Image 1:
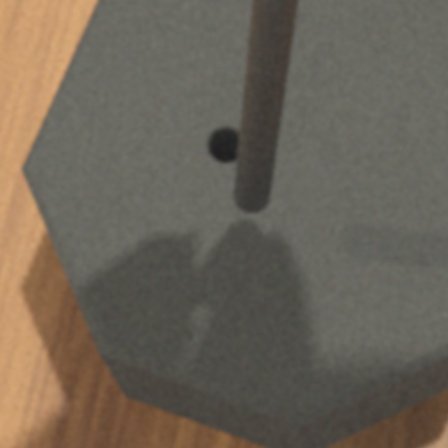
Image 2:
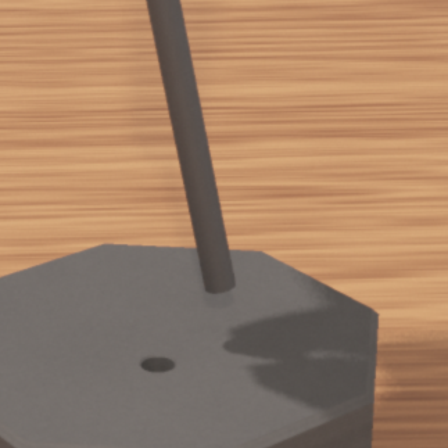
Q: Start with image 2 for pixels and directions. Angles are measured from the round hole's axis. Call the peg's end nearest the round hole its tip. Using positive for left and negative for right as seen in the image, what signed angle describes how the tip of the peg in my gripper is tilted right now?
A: -11°
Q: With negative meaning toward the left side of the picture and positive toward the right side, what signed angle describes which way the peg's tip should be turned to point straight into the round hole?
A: -11°
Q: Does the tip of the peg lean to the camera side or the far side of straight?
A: It leans to the camera side, by 2°.
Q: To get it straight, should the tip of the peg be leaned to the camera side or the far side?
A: Lean it 2° to the far side.
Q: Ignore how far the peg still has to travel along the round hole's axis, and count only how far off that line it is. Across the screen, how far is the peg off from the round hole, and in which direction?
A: 7.9 mm to the right
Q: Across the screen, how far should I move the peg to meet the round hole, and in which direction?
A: 7.9 mm to the left
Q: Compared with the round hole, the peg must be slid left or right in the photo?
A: Left
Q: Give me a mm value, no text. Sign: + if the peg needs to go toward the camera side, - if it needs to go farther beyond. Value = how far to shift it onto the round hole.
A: 5.2
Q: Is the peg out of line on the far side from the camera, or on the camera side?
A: On the far side from the camera, 5.2 mm.
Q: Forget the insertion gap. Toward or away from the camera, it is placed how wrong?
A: Too far away from the camera
